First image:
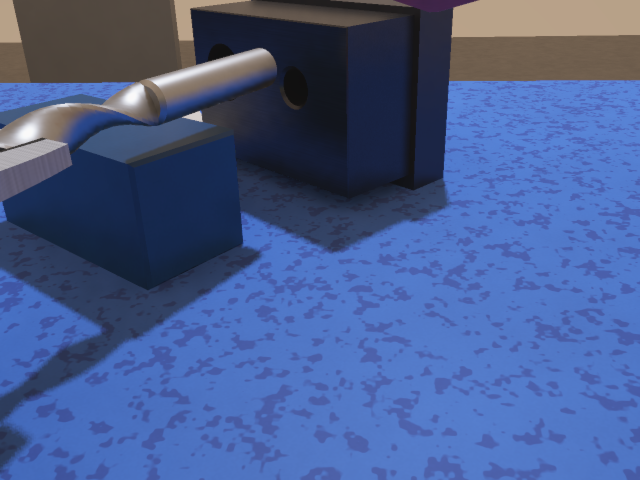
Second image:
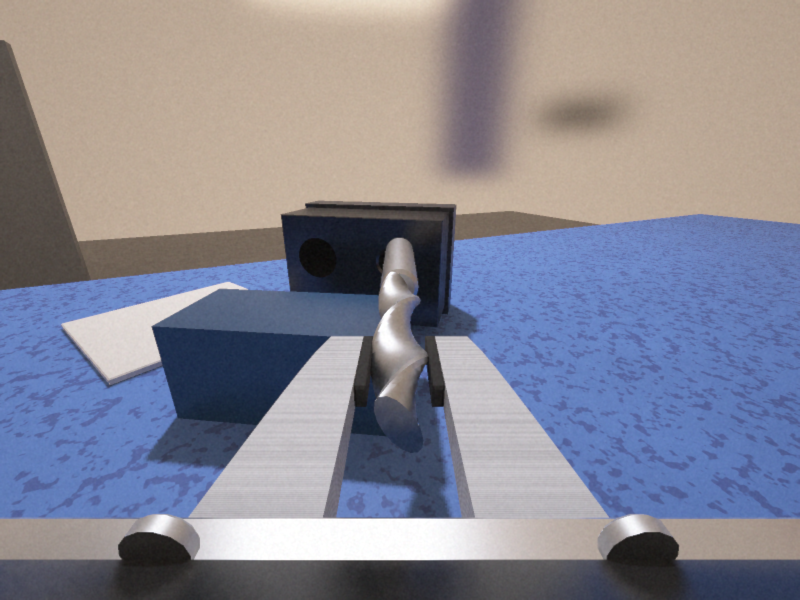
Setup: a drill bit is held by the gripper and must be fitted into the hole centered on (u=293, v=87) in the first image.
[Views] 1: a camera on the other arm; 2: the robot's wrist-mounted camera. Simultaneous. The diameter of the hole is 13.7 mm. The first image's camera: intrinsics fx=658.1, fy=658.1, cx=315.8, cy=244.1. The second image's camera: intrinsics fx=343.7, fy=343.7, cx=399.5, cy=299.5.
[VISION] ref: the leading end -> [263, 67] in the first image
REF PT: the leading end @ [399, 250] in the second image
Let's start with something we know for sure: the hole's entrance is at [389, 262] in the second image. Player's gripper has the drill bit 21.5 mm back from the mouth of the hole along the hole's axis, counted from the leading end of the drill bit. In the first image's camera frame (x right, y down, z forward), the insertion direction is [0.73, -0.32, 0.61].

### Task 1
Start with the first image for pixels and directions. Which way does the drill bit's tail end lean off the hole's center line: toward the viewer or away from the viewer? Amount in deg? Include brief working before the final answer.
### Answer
Leading end at [263, 67]
50 mm back along its center line: [152, 102]
If it were straight, that would be at [127, 95]
The difference has a component of 18.3 px toward the viewer
At about 1.67 px/mm, that's 18.3 / 1.67 = 11.0 mm
Its tail end leans asin(11.0 / 50) = 13° that way, so its leading end points away from the viewer
Final answer: toward, 13°
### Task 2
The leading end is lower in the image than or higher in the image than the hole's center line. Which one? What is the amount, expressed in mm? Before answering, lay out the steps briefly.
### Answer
Leading end at [263, 67], hole at [293, 87]
Gap along the axis ≈ 21.5 mm
Pushed straight in, it lands at [311, 57]
Its miss has a component of 25.8 px toward the top of the picture
Scale that way ≈ 2.88 px/mm
Offset = 25.8 / 2.88 = 9.0 mm
Final answer: higher, 9.0 mm
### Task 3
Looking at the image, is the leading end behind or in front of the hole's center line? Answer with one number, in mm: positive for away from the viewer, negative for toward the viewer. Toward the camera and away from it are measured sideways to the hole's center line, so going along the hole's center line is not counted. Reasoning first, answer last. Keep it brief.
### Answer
The first image: leading end at [263, 67], hole at [293, 87]
The second image: leading end at [399, 250], hole at [389, 262]
Let g be the gap along the axis, d the offset away from the first image's camera, and s the offset downward in the first image
s ≈ -9.0 mm
In the first image it looks 7.9 mm out along the axis: 0.77 g + 0.64 d + 0.01 s = 7.9
In the second image it looks -0.8 mm across the axis (right is positive): -0.52 d + 0.85 s = -0.8
Solving: g = 21.3 mm, d = -13.2 mm
Final answer: -13.2
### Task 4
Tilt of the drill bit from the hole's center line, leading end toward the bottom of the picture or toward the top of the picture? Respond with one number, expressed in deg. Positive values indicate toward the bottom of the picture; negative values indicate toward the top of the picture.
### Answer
-4
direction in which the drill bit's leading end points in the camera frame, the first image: [0.55, -0.39, 0.74]
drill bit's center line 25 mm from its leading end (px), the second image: [399, 265]
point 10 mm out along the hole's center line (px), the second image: [384, 267]
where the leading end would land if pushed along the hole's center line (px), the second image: [408, 241]
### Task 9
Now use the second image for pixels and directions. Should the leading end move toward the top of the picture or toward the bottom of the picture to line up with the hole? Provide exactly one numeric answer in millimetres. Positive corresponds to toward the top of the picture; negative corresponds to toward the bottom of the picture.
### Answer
-12.1
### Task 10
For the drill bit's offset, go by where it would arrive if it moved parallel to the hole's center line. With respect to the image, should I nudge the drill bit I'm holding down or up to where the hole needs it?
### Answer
down
